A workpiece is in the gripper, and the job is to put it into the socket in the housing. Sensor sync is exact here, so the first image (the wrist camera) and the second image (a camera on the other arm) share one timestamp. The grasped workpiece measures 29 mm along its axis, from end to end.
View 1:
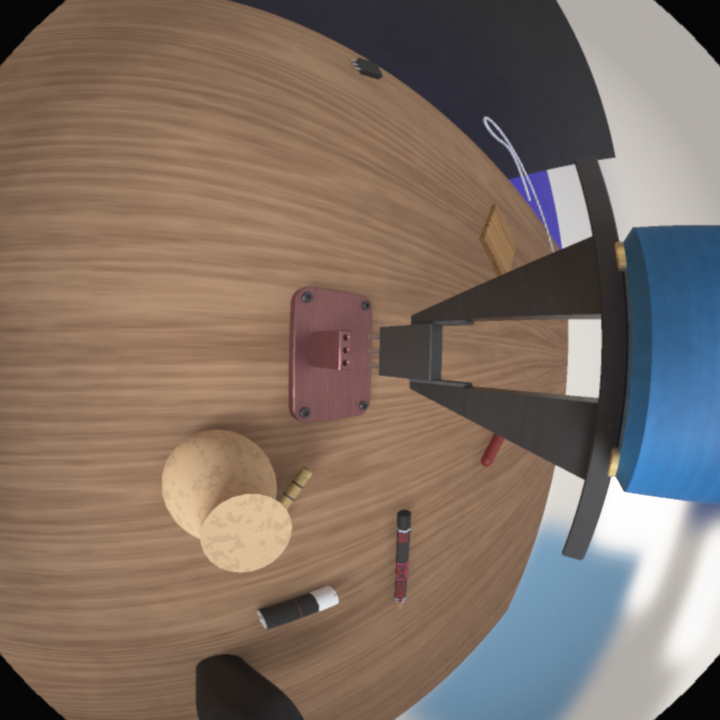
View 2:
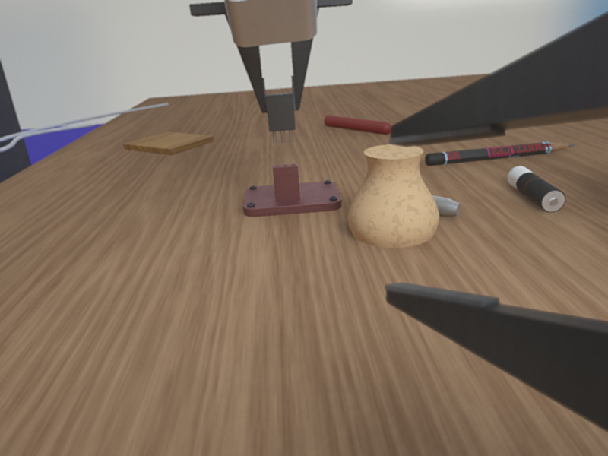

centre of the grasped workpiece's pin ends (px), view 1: (369, 350)
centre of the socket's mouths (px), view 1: (345, 350)
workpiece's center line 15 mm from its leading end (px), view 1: (400, 351)
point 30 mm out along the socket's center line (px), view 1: (401, 351)
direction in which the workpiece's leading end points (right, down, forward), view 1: [-0.64, -0.04, 0.77]
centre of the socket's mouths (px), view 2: (285, 165)
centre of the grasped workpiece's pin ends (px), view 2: (283, 142)
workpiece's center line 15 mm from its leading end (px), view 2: (281, 118)
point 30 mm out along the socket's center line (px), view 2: (281, 117)
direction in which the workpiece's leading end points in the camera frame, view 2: [0.07, 0.92, 0.38]
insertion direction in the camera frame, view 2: [0.06, 0.92, 0.39]
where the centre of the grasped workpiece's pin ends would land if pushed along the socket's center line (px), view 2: (285, 165)
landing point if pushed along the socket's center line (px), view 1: (345, 350)
